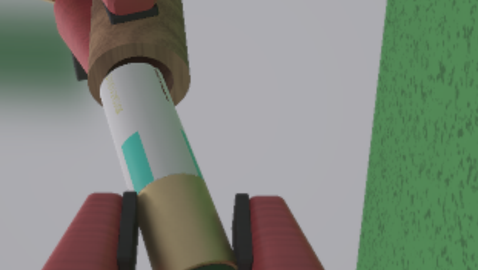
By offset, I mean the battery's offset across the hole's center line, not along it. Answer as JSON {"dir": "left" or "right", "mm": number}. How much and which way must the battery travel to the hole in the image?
{"dir": "right", "mm": 1.8}

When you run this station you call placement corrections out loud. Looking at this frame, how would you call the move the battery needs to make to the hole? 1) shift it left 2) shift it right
2

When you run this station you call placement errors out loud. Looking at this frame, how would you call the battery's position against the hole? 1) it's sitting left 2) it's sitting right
1

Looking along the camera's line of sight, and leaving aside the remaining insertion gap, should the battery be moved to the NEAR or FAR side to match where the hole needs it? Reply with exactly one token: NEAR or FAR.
FAR

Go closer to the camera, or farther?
Farther.

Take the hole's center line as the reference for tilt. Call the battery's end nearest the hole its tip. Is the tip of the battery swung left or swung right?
It's swung left.

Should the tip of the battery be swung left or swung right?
It should be swung right.

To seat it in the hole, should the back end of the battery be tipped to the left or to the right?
left
